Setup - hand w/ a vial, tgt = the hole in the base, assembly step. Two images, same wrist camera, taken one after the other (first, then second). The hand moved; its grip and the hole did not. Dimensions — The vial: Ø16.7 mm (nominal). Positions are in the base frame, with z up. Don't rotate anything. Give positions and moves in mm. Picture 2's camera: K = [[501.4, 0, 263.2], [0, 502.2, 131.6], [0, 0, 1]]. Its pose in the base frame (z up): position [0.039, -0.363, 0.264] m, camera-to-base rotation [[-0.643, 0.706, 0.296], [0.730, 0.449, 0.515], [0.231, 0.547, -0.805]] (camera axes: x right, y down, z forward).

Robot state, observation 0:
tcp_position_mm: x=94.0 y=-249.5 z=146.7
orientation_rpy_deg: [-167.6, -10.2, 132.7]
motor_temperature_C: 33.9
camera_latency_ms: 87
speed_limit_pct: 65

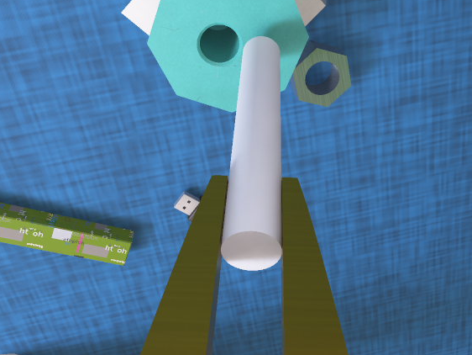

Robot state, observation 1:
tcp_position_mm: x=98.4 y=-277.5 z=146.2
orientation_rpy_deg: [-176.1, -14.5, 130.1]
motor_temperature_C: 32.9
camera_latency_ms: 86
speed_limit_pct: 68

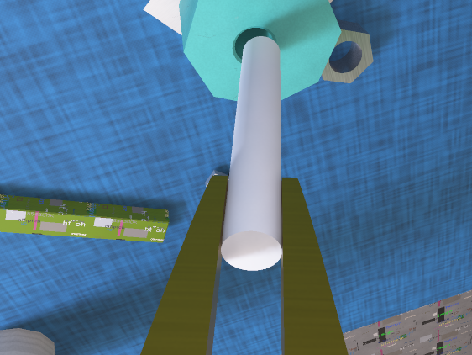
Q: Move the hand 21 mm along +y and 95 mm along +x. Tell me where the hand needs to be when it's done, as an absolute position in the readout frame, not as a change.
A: x=193.4 y=-256.5 z=146.2
